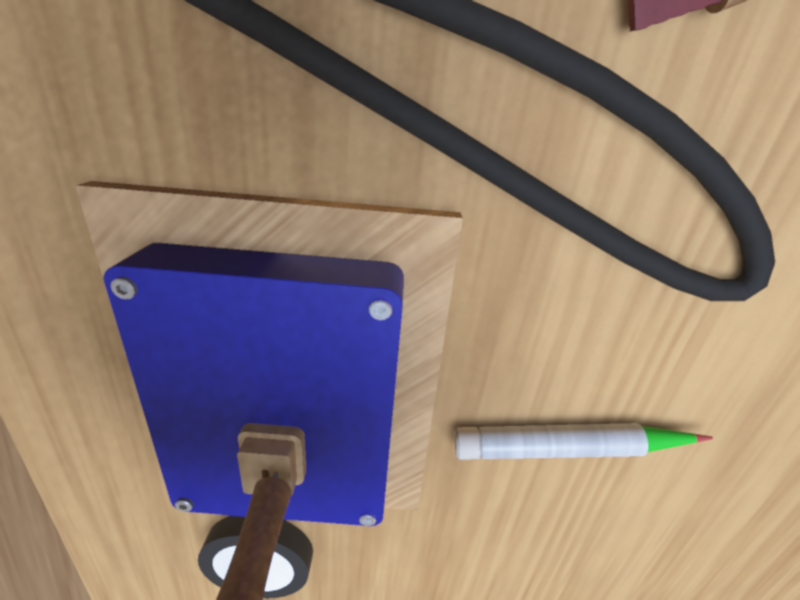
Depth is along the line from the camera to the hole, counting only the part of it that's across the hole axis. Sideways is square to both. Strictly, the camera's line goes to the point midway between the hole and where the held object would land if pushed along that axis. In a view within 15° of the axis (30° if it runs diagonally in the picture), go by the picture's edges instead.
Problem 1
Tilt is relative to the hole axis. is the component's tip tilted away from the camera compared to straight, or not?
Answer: yes
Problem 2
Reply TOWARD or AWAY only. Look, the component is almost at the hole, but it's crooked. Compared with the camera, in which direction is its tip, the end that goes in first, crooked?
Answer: AWAY
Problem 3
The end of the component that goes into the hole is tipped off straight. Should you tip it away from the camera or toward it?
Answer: toward
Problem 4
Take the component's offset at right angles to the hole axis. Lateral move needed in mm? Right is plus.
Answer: -3.3 mm
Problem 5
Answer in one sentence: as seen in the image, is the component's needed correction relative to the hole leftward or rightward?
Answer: Its needed correction is leftward.
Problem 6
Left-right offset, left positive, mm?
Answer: -3.3 mm
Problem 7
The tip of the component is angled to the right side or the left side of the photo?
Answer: It is angled to the left side.
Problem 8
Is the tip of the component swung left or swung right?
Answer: It's swung left.
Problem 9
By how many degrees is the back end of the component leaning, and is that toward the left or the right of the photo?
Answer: 2°, toward the right.
